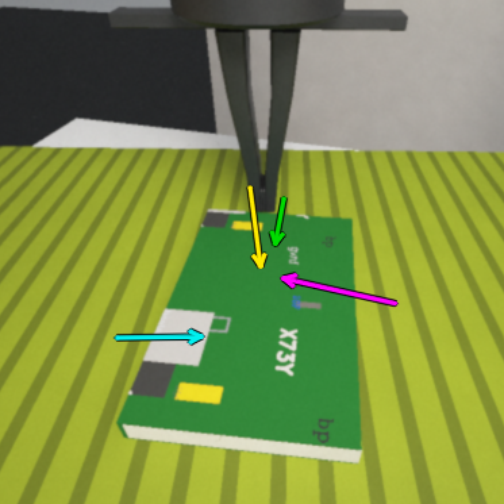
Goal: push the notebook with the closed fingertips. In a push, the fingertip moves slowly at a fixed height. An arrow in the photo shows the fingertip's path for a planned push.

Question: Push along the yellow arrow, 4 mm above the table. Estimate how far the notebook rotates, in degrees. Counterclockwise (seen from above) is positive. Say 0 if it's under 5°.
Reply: 0
